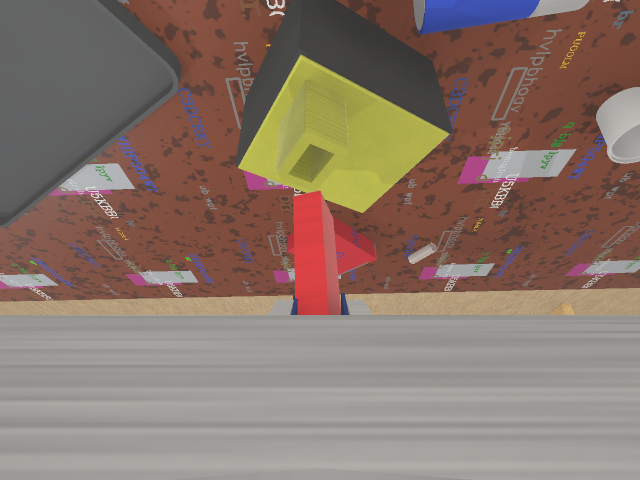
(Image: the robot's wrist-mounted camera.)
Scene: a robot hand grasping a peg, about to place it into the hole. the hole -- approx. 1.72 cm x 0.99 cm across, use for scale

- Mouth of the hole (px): (310, 164)
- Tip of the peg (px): (313, 205)
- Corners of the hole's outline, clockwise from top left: (310, 143), (334, 154), (311, 182), (288, 174)
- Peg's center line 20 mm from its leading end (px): (316, 256)
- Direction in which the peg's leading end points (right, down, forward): [-0.05, -0.86, 0.52]
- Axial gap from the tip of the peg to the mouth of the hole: 17.2 mm
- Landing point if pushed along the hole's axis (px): (314, 168)
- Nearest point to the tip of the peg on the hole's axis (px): (310, 201)
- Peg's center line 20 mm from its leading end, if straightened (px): (313, 255)

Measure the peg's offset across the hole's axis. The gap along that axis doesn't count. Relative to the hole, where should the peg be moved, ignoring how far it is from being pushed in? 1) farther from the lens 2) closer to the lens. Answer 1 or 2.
2

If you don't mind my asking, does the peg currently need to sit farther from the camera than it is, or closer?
closer

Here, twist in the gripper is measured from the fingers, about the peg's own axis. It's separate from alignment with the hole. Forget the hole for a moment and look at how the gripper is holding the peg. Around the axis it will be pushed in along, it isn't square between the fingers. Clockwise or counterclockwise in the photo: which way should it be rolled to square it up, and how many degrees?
clockwise, 16 degrees

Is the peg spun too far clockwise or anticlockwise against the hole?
anticlockwise

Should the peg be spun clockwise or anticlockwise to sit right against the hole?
clockwise

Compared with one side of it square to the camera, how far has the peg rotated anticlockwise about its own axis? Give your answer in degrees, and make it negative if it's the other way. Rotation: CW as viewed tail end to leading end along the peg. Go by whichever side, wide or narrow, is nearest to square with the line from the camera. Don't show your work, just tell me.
15

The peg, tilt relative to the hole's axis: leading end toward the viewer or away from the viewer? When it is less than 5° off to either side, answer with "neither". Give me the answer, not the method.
neither
